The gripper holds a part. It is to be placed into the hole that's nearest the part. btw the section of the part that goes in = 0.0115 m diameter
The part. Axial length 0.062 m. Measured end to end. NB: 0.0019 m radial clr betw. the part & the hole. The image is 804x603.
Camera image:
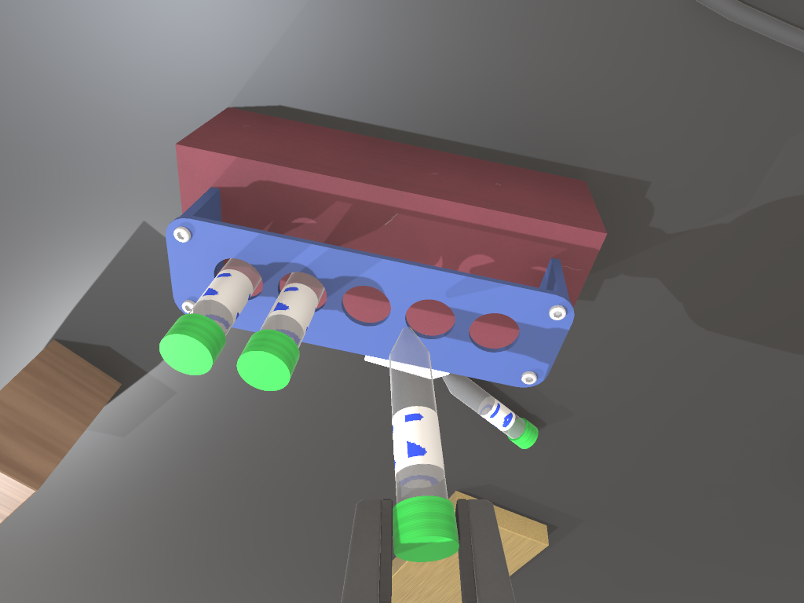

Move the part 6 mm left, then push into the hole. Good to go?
Not yet. That move goes the wrong way. Tilt the part's tail end 11.3° left and 7.3° towards the camera, pivoting on its tip. Shift the part 6 mm right. Then slide it straight in.
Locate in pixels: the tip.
(407, 330)
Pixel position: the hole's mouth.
(430, 319)
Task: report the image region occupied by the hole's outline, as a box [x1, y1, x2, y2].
[405, 299, 455, 339]
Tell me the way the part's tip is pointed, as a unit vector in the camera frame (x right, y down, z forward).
[-0.06, -0.69, 0.72]
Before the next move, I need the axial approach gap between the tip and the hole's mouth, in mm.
7
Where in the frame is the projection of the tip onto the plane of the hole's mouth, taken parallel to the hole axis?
(409, 315)
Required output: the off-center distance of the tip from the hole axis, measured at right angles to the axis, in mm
6
